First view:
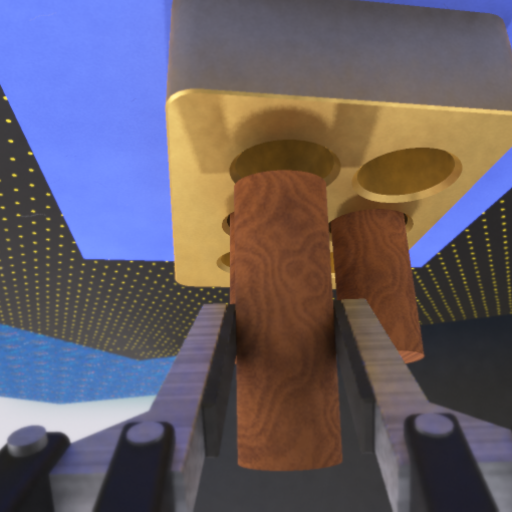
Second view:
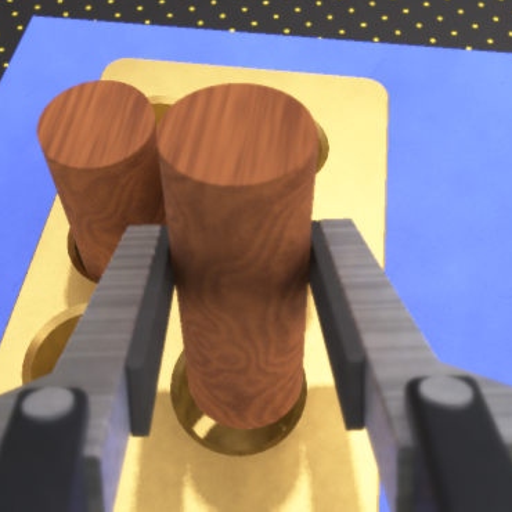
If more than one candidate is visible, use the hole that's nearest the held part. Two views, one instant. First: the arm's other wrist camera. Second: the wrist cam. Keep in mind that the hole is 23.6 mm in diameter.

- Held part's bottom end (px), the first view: (279,187)
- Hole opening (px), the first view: (285,171)
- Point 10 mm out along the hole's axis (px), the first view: (286,208)
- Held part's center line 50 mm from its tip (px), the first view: (288,408)
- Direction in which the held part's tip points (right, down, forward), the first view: [-0.03, -0.97, 0.24]
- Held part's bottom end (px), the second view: (245,374)
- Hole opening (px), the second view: (238,384)
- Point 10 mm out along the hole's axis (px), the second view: (237,363)
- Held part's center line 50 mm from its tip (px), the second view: (238,185)
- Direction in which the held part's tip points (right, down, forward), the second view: [0.04, 0.76, 0.65]
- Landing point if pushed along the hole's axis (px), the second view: (245,382)
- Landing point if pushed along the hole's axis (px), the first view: (279,172)

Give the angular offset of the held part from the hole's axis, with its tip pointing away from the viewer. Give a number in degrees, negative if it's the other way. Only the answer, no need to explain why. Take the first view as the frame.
-10

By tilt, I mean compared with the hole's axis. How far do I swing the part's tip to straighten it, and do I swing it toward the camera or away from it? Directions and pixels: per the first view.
10°, away from the camera

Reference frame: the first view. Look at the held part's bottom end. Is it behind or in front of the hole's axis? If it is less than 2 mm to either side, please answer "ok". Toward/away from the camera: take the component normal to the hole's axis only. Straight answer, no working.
ok

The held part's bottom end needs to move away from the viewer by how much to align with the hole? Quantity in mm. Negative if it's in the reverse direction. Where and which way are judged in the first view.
-0.3

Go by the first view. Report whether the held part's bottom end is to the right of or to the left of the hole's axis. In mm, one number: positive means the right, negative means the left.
-1.4

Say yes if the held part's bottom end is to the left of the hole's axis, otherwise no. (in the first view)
Yes
